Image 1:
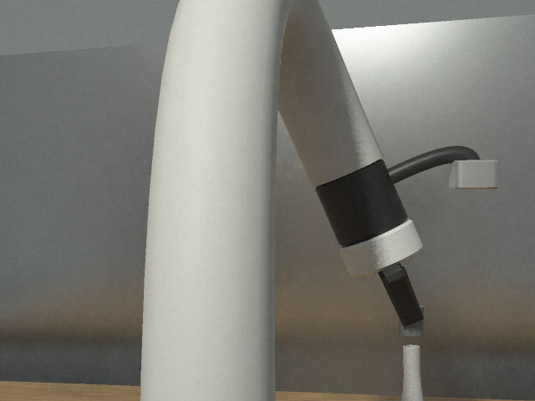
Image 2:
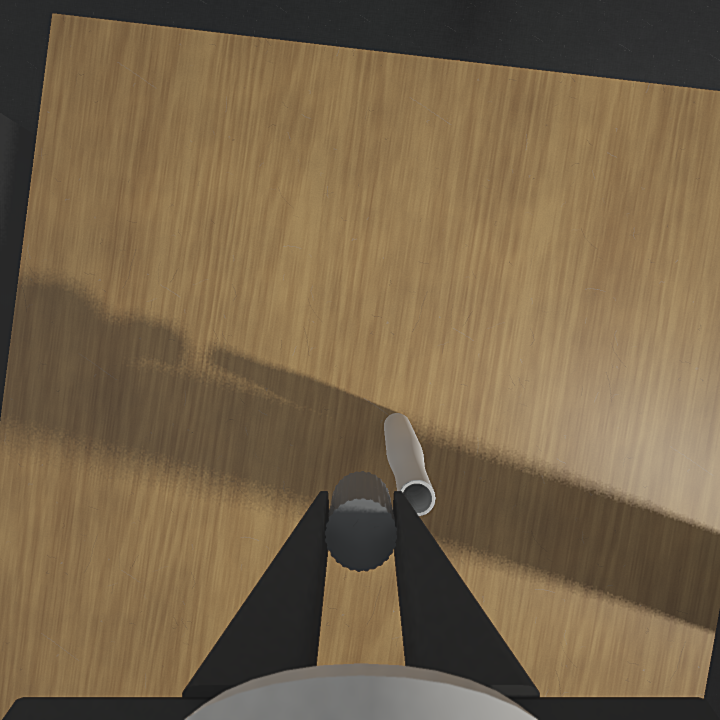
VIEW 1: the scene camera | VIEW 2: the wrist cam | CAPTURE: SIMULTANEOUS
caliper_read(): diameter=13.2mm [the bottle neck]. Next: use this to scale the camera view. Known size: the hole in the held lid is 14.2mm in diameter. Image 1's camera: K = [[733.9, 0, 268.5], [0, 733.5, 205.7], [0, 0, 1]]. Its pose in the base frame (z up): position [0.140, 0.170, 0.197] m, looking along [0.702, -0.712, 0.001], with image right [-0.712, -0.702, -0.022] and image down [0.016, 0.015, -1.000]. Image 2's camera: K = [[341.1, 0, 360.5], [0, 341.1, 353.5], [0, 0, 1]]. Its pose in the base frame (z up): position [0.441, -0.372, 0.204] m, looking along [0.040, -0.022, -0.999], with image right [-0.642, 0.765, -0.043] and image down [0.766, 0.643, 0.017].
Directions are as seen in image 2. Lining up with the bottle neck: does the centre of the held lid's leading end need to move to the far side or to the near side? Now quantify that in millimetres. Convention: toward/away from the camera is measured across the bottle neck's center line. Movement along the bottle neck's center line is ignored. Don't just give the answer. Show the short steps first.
Image 2: leading end at (361, 500), bottle neck at (416, 498)
Image 1: leading end at (410, 333), bottle neck at (411, 346)
Let g be the gap along the axis, d the offset away from image 2's camera, and s the offset to the right in image 2
s ≈ -19.5 mm
In image 2 it looks -3.7 mm out along the axis: 0.42 g + 0.9 d + 0.16 s = -3.7
In image 1 it looks 10.3 mm out along the axis: 0.98 g - 0.04 d - 0.18 s = 10.3
Solving: g = 6.8 mm, d = -3.8 mm
So: 3.8 mm to the far side
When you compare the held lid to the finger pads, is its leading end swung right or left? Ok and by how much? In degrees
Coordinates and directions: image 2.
0°
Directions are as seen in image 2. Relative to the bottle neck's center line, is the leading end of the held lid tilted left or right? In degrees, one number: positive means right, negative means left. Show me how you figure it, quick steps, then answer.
Leading end at (361, 500)
20 mm back along its center line: (361, 529)
If it were straight, that would be at (358, 531)
The difference has a component of 3.3 px right
At about 3.53 px/mm, that's 3.3 / 3.53 = 0.9 mm
Its tail end leans asin(0.9 / 20) = 3° that way, so its leading end points left
So: -3
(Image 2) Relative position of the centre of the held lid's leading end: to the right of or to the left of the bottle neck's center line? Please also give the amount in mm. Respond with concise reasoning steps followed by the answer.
Leading end at (361, 500), bottle neck at (416, 498)
Gap along the axis ≈ 6.6 mm
Pushed straight on, it lands at (361, 492)
Its miss has a component of 54.3 px left
Scale that way ≈ 2.79 px/mm
Offset = 54.3 / 2.79 = 19.5 mm
So: 19.5 mm left
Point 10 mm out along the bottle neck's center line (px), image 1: (411, 333)
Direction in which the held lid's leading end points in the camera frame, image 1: [-0.01, 1.00, 0.05]
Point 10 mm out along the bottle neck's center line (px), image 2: (420, 511)
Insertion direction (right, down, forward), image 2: [0.04, -0.02, 1.00]
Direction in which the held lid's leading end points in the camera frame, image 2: [0.00, 0.02, 1.00]
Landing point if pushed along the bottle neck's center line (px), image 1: (411, 341)
